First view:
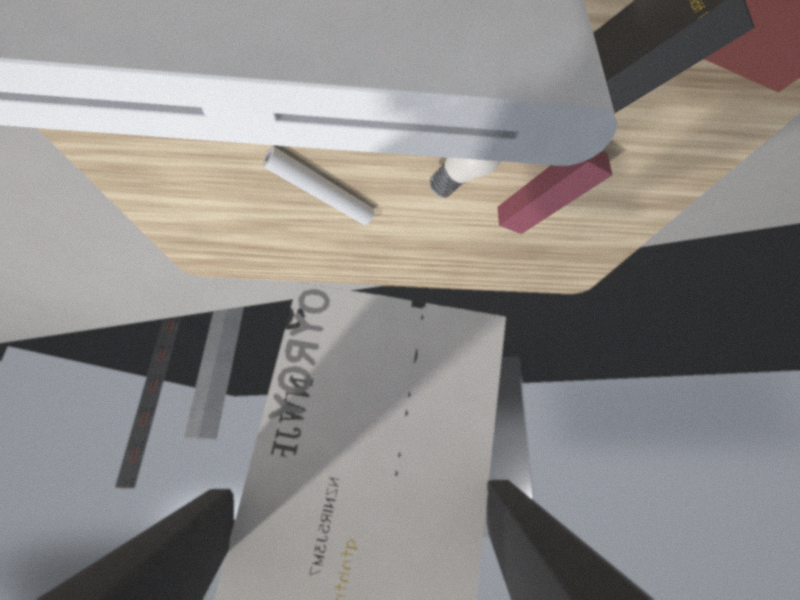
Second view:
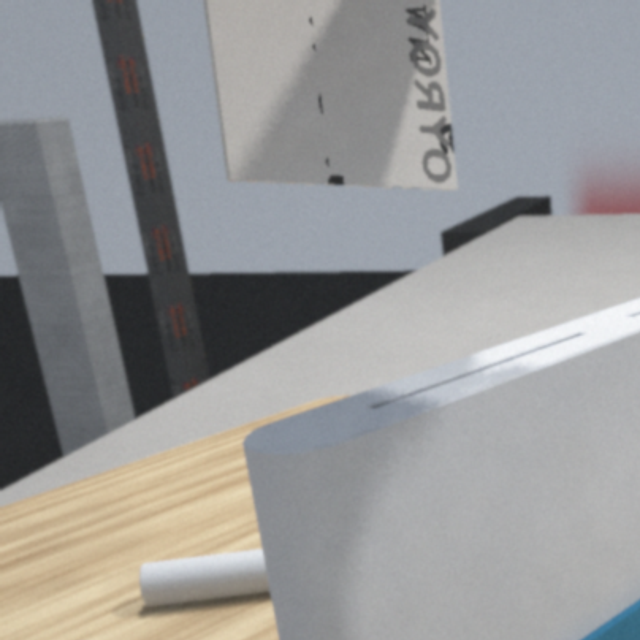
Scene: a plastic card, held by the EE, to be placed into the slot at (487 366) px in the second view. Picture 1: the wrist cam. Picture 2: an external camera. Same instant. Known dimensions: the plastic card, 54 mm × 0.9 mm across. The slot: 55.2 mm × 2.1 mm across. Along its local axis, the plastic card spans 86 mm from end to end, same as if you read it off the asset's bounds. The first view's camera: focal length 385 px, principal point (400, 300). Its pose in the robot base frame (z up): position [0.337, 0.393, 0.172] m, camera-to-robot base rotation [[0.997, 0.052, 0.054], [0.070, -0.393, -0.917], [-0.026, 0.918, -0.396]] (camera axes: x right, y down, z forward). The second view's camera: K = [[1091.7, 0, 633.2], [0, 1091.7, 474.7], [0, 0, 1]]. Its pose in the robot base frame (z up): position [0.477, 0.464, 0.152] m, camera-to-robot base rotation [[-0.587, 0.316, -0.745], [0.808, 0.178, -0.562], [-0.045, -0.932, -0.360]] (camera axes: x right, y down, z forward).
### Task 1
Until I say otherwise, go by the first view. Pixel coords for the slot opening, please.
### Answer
(398, 127)

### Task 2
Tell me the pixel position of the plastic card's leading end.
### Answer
(400, 299)

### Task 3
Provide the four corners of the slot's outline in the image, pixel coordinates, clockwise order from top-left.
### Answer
(275, 113), (517, 132), (514, 139), (277, 121)

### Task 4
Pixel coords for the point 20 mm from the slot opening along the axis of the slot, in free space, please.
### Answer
(395, 198)

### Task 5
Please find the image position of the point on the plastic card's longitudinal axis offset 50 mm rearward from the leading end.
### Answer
(361, 512)

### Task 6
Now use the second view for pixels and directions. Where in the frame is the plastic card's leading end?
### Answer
(355, 186)

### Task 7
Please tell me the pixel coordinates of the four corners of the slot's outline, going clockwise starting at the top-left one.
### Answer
(367, 405), (577, 332), (585, 333), (376, 407)

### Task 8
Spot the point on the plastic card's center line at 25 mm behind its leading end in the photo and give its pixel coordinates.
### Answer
(338, 41)

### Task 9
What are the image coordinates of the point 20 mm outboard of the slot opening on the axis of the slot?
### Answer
(476, 255)

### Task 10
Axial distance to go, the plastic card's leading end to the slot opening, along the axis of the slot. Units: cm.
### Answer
3.1 cm

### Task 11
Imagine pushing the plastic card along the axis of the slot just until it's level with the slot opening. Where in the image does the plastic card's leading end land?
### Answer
(377, 353)

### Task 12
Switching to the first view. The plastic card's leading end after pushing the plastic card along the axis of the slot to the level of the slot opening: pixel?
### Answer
(403, 199)

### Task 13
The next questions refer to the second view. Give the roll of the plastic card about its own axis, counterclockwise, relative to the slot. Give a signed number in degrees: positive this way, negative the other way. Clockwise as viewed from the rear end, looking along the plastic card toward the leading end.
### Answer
3

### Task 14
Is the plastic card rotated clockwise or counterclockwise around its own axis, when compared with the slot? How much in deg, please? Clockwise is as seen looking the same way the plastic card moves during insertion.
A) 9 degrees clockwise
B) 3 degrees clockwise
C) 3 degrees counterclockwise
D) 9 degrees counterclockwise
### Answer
C

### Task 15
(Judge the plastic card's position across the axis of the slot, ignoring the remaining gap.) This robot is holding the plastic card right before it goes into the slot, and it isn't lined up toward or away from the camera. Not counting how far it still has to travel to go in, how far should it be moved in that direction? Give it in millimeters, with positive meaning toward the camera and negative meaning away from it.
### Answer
+17 mm

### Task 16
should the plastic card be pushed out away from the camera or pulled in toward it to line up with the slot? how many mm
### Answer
pulled in toward the camera, 17 mm

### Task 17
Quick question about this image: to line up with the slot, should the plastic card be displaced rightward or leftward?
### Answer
It should be displaced rightward.

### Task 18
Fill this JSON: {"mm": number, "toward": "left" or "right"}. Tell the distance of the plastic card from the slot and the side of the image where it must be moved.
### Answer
{"mm": 20, "toward": "right"}

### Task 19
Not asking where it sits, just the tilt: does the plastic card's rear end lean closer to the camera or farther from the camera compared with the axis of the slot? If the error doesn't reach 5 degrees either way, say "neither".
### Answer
Farther

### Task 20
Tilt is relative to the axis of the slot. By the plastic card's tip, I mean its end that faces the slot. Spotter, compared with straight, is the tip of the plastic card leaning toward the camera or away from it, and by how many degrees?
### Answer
Toward the camera, 11°

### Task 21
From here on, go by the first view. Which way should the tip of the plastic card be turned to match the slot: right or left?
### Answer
Left

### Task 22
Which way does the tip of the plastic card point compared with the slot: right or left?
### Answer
Right

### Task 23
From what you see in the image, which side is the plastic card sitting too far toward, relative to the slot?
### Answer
The right

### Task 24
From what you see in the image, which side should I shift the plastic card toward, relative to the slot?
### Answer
The left
